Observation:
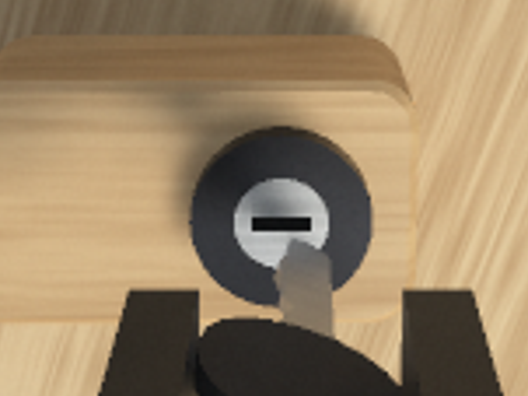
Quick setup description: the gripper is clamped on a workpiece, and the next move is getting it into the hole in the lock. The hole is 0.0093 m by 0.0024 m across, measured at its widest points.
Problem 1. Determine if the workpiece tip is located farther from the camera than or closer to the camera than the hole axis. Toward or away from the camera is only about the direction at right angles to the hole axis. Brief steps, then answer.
Tip at [299, 246], hole at [281, 223]
Gap along the axis ≈ 3.5 mm
Pushed straight in, it lands at [299, 238]
Its miss has a component of 14.3 px farther from the camera
Scale that way ≈ 5.95 px/mm
Offset = 14.3 / 5.95 = 2.4 mm
=> farther

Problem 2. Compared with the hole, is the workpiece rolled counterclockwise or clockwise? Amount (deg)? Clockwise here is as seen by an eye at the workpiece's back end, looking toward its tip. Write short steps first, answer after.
Across its tip, its midline runs from [291, 243] to [307, 249]
Matched to the hole, that would run from [290, 246] to [308, 246]
So it's rolled about 19° clockwise
=> clockwise, 19°
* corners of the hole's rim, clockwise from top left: [251, 216], [310, 216], [310, 230], [252, 230]
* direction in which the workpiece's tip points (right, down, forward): [0.00, -0.28, 0.96]
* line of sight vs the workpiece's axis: 22°
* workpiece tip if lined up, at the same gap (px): [281, 231]
